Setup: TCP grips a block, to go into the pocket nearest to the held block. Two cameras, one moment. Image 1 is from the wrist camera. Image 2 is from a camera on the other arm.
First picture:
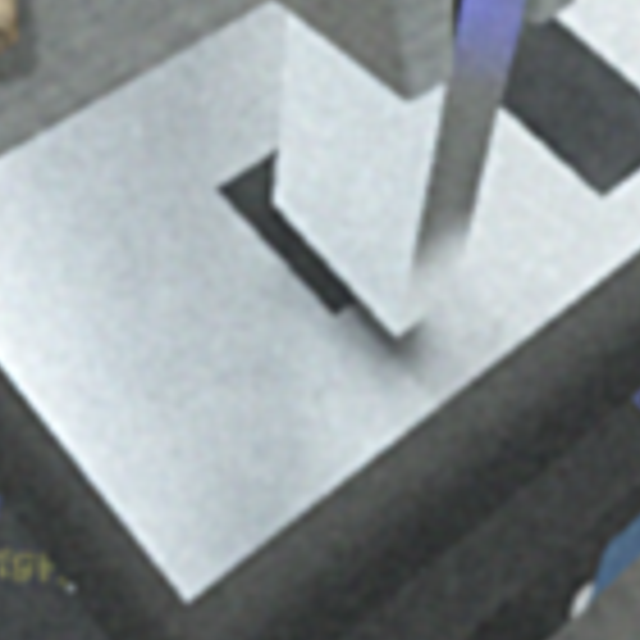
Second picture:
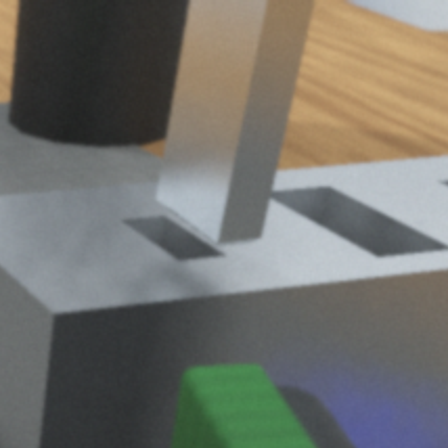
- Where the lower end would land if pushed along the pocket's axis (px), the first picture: (360, 280)
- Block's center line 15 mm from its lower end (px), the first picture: (375, 168)
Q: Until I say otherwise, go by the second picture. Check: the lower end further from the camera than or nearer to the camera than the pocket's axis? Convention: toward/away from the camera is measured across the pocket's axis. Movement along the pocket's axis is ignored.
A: Nearer
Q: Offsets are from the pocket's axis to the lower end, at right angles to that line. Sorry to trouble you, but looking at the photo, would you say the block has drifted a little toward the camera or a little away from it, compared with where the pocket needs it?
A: toward
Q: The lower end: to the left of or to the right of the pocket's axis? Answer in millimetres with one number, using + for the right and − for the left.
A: 5
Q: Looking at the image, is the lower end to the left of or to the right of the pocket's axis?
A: Right
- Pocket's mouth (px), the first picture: (305, 229)
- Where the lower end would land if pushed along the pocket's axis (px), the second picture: (200, 254)
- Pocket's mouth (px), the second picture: (171, 237)
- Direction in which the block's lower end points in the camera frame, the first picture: [-0.11, 0.66, 0.74]
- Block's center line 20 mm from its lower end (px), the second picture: (231, 93)
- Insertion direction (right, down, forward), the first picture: [-0.08, 0.69, 0.72]
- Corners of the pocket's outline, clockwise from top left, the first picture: (214, 188), (278, 148), (399, 271), (334, 317)
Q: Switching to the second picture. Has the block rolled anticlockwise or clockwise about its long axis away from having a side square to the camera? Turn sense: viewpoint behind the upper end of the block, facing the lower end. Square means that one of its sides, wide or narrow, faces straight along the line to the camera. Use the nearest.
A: Anticlockwise
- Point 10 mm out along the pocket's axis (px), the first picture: (307, 172)
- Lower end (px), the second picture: (205, 223)
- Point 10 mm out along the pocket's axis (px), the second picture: (181, 176)
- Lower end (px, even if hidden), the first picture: (362, 252)
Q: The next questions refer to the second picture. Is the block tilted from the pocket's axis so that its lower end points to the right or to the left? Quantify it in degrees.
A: 1° left
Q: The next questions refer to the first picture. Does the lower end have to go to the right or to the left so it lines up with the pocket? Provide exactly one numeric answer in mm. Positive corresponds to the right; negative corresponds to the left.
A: -6
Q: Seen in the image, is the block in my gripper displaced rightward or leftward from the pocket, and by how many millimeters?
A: Rightward, 6 mm
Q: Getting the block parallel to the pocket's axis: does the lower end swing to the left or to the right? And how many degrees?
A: 2° right
